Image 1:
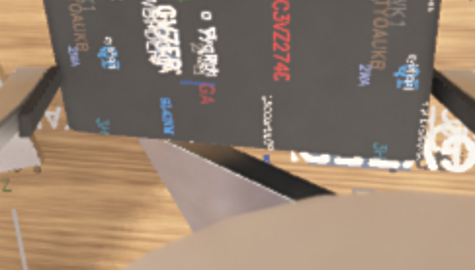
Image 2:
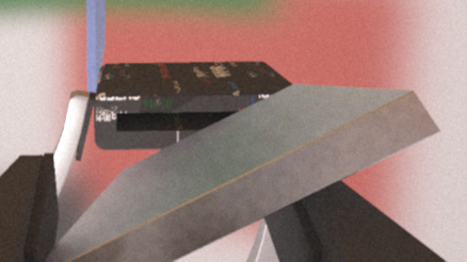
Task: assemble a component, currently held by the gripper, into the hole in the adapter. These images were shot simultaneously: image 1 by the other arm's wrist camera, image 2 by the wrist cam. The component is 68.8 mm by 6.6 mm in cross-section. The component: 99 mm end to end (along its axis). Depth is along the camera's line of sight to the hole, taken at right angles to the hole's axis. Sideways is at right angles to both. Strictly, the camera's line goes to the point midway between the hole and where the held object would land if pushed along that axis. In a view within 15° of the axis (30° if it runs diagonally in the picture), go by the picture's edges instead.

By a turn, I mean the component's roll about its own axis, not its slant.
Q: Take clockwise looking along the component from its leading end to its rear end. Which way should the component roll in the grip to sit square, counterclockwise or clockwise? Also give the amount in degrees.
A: Counterclockwise, 24.8 deg
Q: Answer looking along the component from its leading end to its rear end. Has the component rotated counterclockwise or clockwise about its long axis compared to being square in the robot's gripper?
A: Clockwise
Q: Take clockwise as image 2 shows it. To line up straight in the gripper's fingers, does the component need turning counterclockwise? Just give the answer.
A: No
